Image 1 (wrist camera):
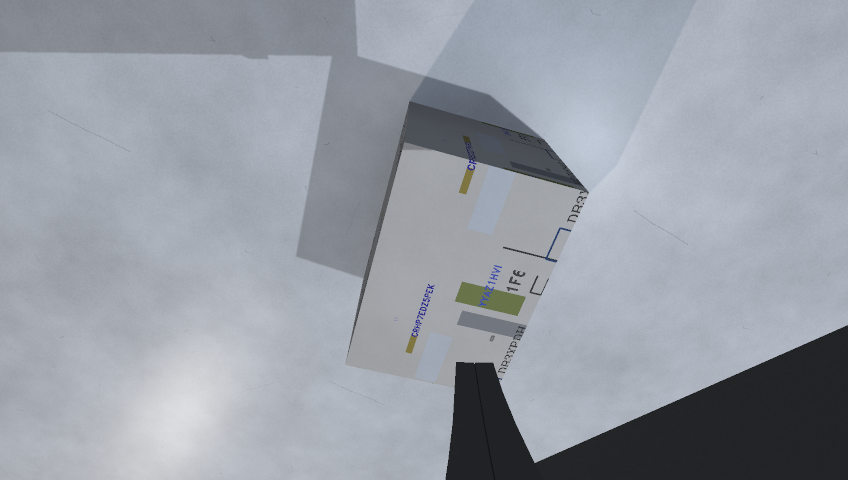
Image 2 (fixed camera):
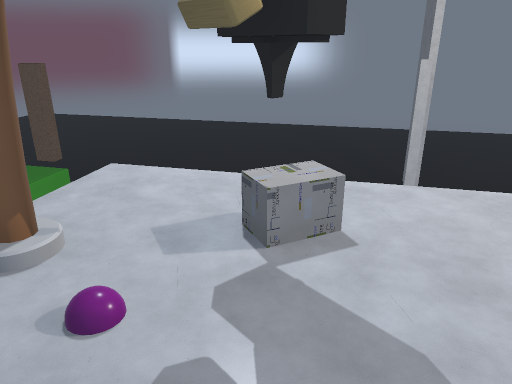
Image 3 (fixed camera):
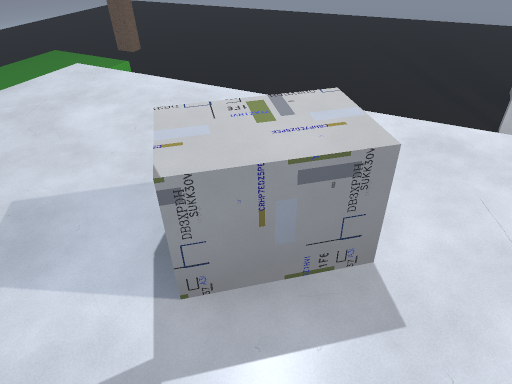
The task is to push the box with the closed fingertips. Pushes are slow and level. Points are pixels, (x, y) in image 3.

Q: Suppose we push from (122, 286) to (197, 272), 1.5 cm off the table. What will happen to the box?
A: It slides, and turns counterclockwise by about 15° (seen from above).
